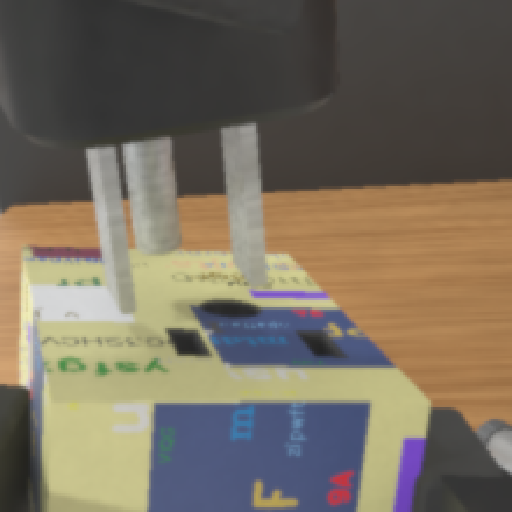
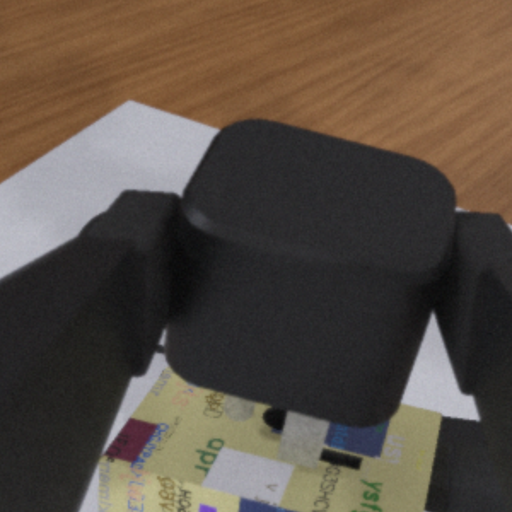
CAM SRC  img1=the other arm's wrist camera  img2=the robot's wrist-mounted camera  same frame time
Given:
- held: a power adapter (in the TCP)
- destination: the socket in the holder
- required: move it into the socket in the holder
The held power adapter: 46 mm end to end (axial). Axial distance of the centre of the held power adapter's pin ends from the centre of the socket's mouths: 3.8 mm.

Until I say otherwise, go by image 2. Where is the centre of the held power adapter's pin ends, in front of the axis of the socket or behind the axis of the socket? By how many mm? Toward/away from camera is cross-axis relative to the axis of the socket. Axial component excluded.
5.0 mm in front

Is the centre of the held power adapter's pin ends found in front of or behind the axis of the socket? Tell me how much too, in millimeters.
5.0 mm in front

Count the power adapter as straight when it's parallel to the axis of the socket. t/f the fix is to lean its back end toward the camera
false

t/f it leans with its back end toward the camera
true

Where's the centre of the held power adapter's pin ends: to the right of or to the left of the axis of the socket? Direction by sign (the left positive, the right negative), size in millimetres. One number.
6.8

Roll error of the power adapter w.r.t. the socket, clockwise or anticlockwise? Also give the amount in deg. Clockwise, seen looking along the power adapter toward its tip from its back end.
5° anticlockwise

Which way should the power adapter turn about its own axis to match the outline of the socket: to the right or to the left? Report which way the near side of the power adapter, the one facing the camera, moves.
left
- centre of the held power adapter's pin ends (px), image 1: [173, 269]
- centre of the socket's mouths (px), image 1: [243, 325]
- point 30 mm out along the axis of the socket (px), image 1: [271, 2]
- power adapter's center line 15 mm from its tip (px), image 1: [156, 121]
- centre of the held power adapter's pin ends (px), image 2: [273, 421]
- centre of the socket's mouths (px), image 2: [315, 426]
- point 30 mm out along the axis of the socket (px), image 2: [337, 267]
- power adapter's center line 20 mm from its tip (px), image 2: [294, 332]
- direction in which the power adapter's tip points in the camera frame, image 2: [-0.19, 0.80, 0.57]
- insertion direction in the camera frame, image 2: [-0.13, 0.91, 0.39]
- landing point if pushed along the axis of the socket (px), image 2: [271, 440]
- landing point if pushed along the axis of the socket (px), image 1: [171, 307]
